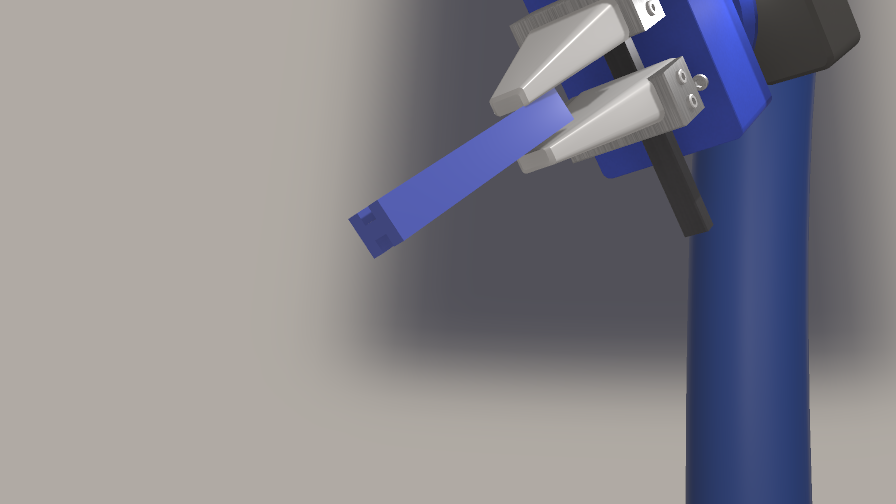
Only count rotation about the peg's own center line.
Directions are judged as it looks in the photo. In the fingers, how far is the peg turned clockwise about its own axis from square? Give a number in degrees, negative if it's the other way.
-10
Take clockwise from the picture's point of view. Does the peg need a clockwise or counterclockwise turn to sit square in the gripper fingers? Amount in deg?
Clockwise, 10°
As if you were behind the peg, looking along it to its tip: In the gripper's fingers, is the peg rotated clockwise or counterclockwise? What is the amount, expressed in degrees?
Clockwise, 10°
